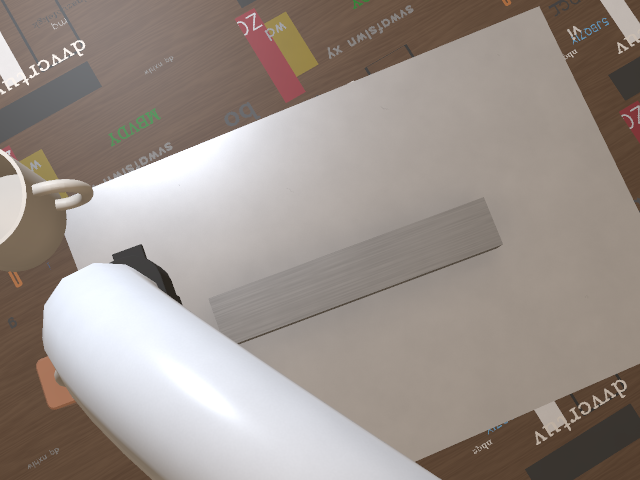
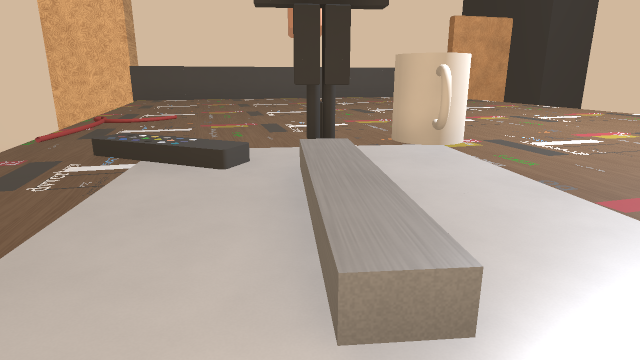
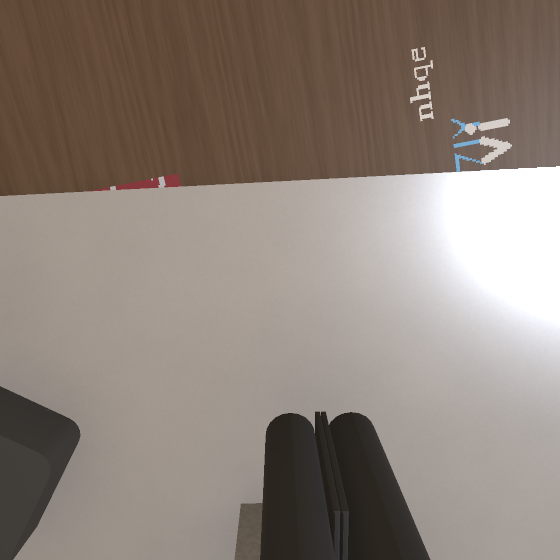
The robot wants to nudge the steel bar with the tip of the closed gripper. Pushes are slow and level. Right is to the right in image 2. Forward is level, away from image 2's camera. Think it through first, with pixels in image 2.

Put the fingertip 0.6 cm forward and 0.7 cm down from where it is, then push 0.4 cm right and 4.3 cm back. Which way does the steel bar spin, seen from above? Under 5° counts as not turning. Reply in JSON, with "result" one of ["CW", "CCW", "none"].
Center of mass: (345, 190)
Path: (320, 145) to (324, 153)
The line of the push goes through the center of mass.
That leaves almost no lever to turn it.
Answer: {"result": "none"}
